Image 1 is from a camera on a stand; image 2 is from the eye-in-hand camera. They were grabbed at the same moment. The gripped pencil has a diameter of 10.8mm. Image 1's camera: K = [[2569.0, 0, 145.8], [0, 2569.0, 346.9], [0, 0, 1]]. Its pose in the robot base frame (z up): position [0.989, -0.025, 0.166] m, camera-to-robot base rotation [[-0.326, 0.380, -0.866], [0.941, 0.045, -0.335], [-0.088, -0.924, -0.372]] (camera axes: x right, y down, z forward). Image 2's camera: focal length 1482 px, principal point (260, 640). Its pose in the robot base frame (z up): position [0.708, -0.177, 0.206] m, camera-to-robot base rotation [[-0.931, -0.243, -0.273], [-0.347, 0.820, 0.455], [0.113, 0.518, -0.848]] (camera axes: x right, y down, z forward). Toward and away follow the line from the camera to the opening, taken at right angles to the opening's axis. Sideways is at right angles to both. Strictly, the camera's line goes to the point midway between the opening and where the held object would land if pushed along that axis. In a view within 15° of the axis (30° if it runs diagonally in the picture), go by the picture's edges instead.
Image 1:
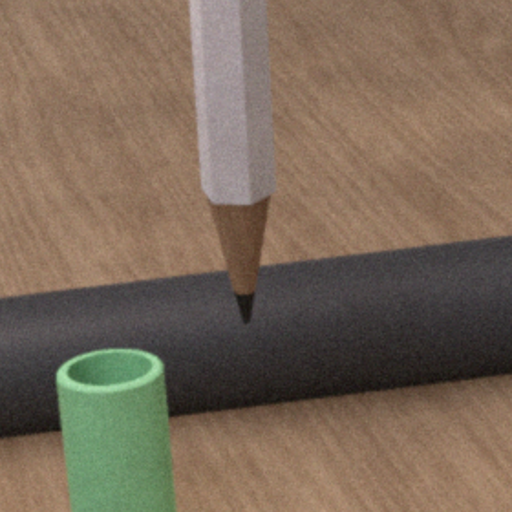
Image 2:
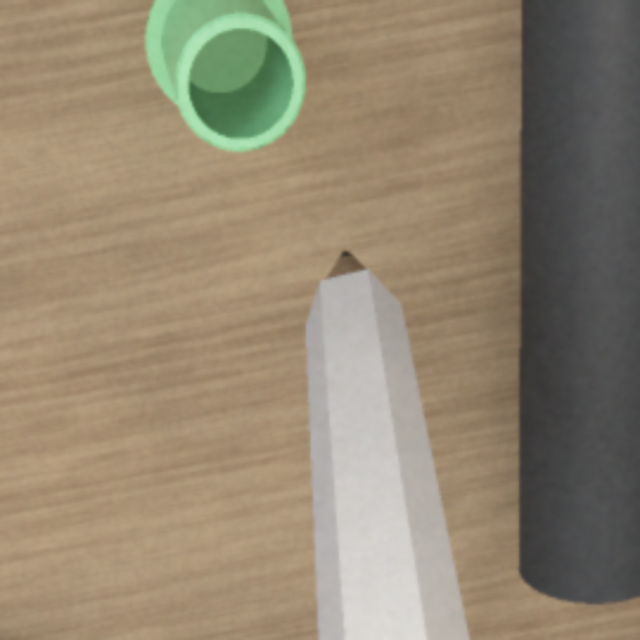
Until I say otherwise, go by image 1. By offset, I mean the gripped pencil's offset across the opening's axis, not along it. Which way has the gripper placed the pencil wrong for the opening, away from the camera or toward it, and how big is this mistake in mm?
Away from the camera, 12.8 mm.
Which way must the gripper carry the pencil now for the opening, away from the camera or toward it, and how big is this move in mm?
Toward the camera, 12.8 mm.
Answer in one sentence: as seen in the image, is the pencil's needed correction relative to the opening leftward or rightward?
Its needed correction is leftward.
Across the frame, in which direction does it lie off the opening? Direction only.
right
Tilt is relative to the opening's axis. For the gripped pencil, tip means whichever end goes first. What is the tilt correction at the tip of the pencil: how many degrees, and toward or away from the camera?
7° toward the camera
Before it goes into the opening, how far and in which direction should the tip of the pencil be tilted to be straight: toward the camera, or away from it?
7° toward the camera
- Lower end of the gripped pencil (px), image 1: (246, 321)
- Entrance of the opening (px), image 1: (109, 368)
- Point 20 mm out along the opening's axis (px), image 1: (95, 234)
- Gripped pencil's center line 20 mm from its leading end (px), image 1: (239, 197)
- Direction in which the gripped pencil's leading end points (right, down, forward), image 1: [0.07, 0.87, 0.48]
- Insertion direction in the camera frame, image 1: [0.09, 0.92, 0.37]
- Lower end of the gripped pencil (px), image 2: (345, 254)
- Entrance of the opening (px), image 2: (240, 84)
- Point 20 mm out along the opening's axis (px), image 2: (260, 123)
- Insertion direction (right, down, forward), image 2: [-0.11, -0.52, 0.85]
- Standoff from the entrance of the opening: 0.02 cm
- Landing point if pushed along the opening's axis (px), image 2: (345, 254)
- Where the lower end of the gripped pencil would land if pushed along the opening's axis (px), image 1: (246, 322)
